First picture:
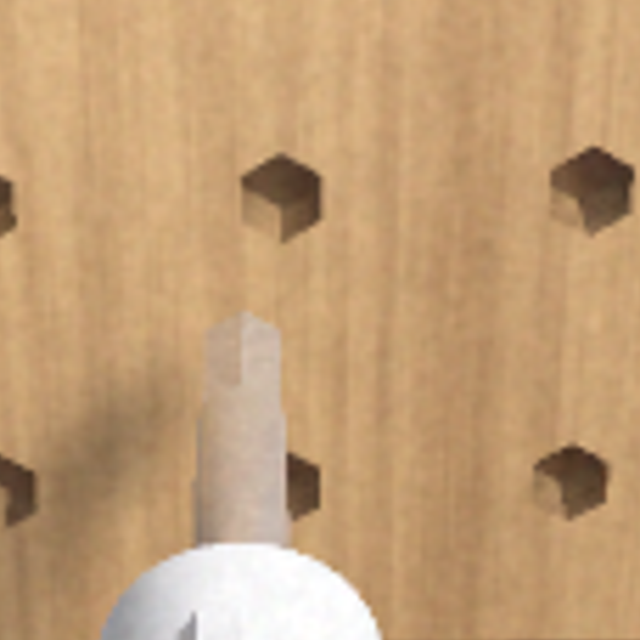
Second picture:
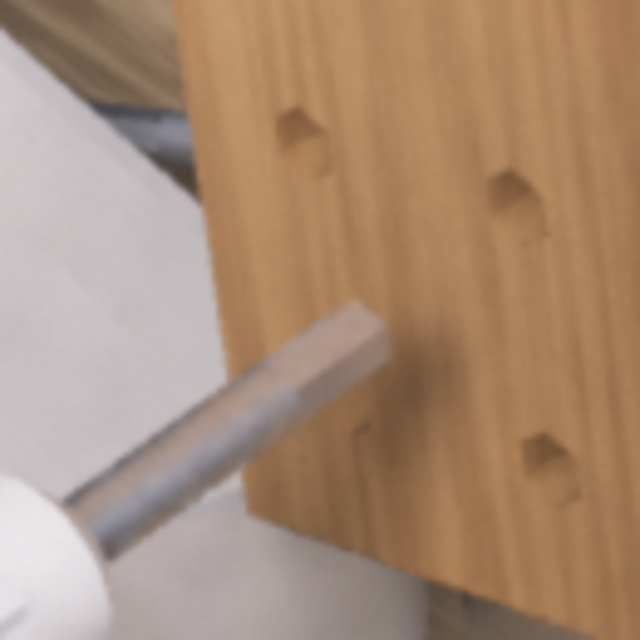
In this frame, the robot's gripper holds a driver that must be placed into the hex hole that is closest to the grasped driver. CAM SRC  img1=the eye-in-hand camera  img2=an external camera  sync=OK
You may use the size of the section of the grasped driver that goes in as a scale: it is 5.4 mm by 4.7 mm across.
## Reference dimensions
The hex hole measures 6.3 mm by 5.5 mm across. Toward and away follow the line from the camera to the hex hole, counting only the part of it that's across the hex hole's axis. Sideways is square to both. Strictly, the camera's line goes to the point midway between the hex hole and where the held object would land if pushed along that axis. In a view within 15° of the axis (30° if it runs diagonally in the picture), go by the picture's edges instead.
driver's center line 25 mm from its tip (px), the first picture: [240, 562]
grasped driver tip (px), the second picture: [366, 331]
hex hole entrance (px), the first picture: [280, 199]
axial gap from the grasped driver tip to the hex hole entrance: 14.2 mm
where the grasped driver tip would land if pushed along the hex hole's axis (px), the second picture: [496, 249]
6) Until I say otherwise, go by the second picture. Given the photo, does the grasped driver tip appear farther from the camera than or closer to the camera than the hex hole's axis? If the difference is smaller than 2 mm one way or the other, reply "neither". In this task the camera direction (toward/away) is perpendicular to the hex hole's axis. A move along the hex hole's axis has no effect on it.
farther
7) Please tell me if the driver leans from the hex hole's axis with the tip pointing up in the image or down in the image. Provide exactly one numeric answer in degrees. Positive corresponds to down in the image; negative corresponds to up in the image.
-3
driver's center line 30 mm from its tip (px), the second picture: [80, 535]
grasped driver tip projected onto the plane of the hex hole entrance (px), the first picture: [244, 258]
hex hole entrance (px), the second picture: [516, 207]
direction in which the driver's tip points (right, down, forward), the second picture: [0.71, -0.38, 0.60]
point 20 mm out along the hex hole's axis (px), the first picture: [282, 324]
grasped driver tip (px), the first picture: [242, 347]
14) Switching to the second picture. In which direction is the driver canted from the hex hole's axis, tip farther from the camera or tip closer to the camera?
closer
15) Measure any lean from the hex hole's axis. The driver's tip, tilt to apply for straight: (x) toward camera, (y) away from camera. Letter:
y
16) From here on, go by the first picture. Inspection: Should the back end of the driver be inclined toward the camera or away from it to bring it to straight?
The back end should be inclined 3° toward the camera.
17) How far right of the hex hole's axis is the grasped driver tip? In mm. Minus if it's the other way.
-2.5
